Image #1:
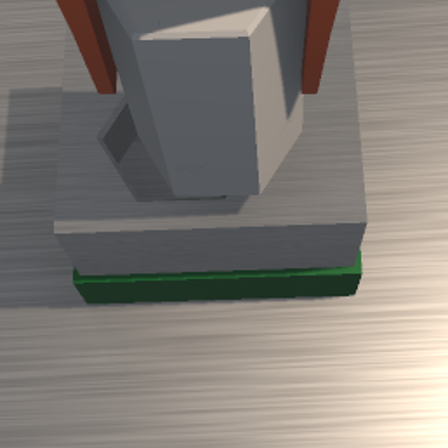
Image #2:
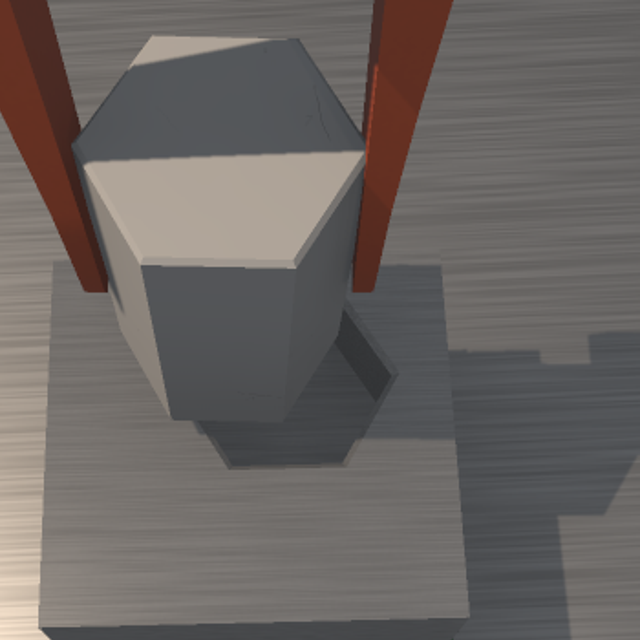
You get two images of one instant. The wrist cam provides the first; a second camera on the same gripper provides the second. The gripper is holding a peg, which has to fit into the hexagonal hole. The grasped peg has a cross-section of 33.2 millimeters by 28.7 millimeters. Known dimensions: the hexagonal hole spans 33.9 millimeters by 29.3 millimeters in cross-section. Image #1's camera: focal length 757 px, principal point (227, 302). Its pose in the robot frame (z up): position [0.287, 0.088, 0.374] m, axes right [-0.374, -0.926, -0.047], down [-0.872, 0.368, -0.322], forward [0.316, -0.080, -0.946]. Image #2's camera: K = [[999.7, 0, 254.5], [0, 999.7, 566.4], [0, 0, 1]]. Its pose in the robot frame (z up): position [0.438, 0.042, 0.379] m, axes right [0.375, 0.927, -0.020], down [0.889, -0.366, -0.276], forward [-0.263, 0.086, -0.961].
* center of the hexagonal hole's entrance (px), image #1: (180, 133)
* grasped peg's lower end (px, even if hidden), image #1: (219, 134)
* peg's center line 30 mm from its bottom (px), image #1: (204, 29)
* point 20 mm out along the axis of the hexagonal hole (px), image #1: (169, 76)
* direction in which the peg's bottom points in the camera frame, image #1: [0.07, 0.37, 0.93]
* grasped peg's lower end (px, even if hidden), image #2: (229, 334)
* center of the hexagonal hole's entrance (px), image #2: (284, 375)
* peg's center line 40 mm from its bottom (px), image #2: (223, 174)
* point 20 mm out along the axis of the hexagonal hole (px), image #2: (286, 309)
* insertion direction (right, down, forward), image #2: [0.02, 0.28, 0.96]
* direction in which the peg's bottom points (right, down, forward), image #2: [-0.01, 0.23, 0.97]
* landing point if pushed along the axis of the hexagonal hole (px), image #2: (231, 353)
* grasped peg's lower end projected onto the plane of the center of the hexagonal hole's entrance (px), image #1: (221, 149)
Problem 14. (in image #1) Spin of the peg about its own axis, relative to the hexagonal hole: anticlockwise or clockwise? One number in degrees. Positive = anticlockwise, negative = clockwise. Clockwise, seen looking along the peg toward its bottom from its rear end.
-2
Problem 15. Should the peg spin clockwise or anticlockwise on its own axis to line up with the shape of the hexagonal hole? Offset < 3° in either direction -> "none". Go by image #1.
none
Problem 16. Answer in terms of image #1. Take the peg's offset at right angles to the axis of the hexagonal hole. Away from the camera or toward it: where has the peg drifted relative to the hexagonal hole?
Toward it
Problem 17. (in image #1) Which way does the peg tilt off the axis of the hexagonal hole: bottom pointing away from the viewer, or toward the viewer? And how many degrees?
toward, 3°
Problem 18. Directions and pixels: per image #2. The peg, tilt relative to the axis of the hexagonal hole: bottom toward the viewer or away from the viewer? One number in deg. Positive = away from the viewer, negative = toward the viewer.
3
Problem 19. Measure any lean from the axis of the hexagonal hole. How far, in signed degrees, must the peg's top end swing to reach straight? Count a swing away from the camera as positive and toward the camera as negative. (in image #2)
+3°
